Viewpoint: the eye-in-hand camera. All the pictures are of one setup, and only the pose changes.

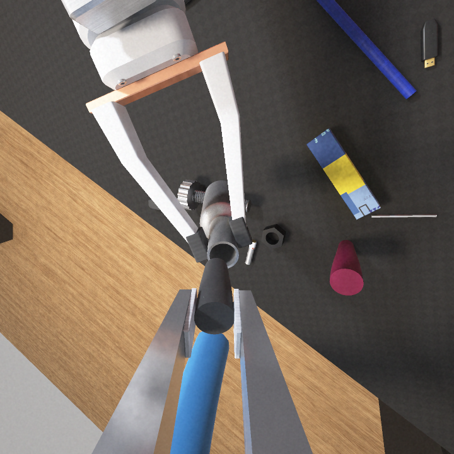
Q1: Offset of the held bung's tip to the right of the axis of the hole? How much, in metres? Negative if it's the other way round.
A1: -0.0044

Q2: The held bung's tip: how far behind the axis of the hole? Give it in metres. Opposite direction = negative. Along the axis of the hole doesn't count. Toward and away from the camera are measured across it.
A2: 0.0031

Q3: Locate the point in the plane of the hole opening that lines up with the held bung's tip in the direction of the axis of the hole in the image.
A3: (216, 259)

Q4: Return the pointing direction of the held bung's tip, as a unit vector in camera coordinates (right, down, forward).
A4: [-0.02, -0.36, 0.93]

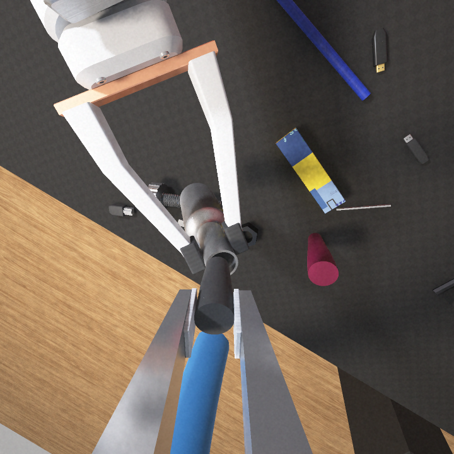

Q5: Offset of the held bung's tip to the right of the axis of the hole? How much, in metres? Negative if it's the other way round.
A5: -0.0031

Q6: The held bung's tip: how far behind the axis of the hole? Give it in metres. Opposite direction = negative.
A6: -0.0011

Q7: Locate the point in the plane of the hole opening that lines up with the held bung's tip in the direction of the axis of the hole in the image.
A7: (217, 264)

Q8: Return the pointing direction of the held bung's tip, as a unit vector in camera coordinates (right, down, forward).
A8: [0.00, -0.40, 0.92]

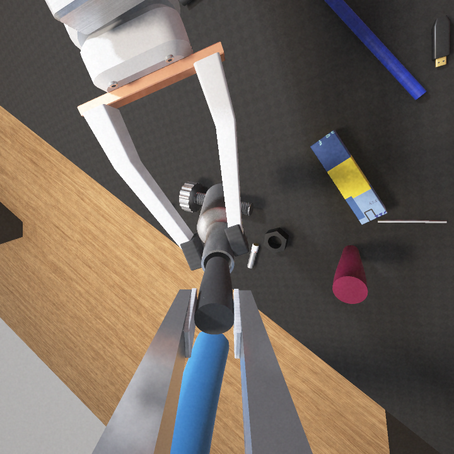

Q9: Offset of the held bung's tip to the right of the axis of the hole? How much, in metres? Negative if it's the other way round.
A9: 0.0000

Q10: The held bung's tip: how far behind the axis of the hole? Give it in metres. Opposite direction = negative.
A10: 0.0000

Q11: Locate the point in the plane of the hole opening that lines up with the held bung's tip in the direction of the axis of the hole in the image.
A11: (217, 264)

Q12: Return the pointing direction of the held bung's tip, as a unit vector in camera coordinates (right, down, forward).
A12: [0.00, -0.40, 0.92]

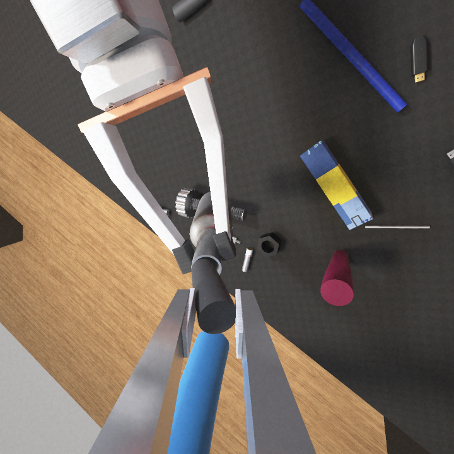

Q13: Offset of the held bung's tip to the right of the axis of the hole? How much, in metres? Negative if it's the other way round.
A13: -0.0024

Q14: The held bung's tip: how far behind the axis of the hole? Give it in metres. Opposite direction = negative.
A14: -0.0077

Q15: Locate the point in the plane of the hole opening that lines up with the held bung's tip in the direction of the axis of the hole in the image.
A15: (204, 258)

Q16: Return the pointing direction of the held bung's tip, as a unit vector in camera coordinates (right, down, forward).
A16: [-0.25, -0.35, 0.90]

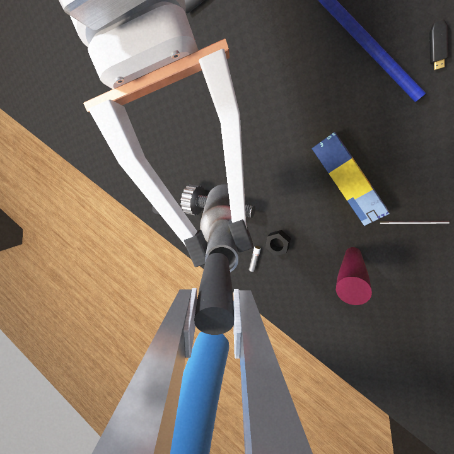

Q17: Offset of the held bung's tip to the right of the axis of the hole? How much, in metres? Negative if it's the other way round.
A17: -0.0028

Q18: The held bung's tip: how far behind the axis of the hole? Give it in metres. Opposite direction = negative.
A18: 0.0003

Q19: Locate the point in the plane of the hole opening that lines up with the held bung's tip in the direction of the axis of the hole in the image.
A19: (217, 260)

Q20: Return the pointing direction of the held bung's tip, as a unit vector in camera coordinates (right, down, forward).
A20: [-0.01, -0.49, 0.87]

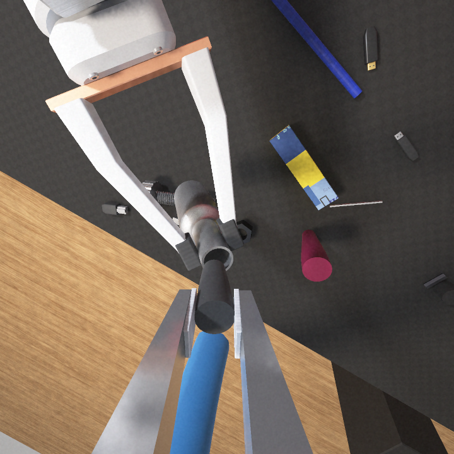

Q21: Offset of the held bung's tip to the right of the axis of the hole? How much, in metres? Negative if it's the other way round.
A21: -0.0042

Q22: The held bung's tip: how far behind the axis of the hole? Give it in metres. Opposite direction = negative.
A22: 0.0028

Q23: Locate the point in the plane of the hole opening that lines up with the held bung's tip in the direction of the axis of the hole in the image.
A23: (212, 266)

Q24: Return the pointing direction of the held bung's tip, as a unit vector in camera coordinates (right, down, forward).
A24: [-0.06, -0.33, 0.94]

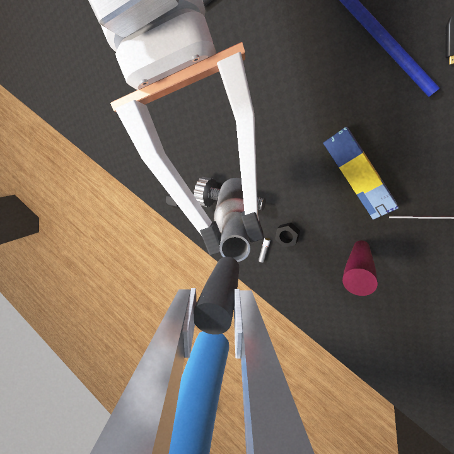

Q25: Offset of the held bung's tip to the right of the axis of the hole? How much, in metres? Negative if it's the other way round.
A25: -0.0038

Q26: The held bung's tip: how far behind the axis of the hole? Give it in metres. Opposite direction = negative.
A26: 0.0030

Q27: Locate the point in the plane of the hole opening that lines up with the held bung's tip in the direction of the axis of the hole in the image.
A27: (229, 252)

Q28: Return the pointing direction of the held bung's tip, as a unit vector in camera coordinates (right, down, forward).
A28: [0.18, -0.40, 0.90]

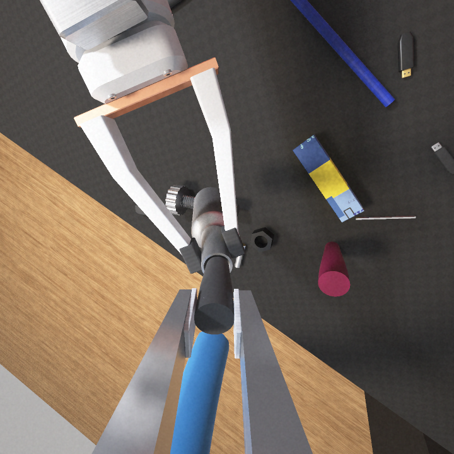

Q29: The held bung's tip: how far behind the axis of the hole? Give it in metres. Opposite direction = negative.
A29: -0.0059

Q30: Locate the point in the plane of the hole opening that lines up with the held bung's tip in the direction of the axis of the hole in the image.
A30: (216, 258)

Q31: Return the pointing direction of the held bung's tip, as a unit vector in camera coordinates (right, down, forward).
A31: [0.00, -0.40, 0.92]
